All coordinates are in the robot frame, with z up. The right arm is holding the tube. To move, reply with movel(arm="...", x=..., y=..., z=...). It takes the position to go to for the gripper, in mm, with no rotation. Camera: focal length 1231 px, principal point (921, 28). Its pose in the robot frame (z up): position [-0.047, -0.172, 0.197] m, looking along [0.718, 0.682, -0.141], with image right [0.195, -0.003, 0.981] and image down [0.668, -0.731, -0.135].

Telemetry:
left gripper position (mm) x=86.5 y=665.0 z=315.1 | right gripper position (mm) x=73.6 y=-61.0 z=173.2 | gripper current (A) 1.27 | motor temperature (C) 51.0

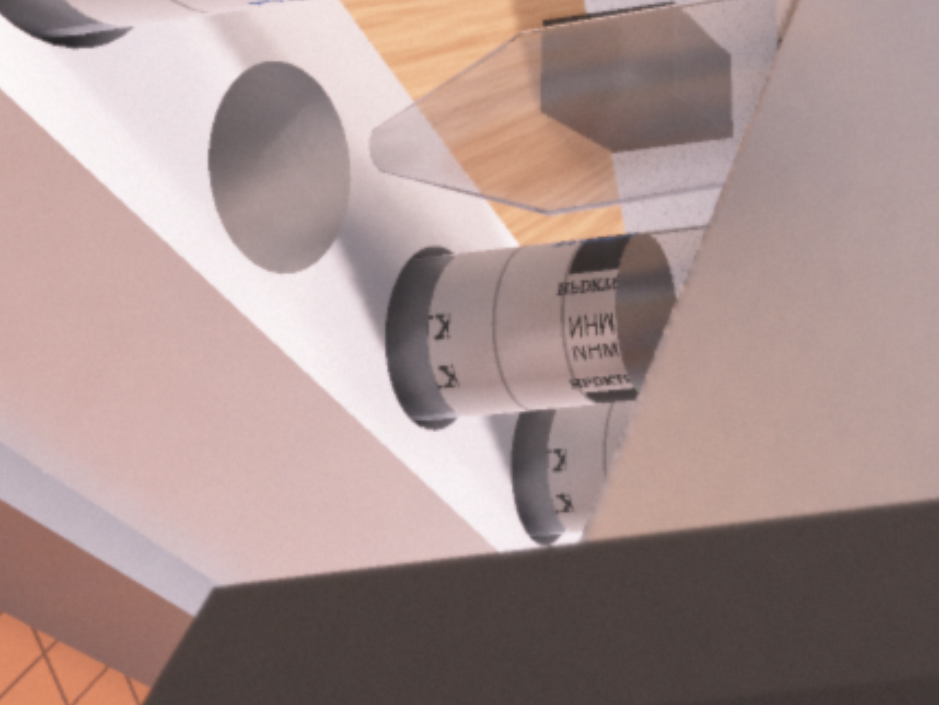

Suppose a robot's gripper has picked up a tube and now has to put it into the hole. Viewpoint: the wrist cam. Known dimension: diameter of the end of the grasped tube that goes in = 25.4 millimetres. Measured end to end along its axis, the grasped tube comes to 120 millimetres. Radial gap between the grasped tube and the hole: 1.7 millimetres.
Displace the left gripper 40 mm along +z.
movel(arm="left", x=86.5, y=665.0, z=355.1)
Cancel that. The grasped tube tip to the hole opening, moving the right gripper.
movel(arm="right", x=70.7, y=-64.3, z=161.7)
